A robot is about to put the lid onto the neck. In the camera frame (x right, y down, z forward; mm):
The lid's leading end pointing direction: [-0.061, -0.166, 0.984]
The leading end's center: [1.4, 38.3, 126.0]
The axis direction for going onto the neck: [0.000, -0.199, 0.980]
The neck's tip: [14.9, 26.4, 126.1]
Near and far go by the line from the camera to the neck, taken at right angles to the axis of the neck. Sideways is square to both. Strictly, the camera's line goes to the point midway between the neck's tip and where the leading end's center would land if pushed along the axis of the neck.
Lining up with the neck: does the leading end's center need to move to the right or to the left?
right
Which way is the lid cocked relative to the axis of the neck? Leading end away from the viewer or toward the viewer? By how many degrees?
1 deg away
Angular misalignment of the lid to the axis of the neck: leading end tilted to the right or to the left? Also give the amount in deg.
4 deg left
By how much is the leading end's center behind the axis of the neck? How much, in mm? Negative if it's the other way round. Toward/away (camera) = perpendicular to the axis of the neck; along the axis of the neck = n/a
+9.6
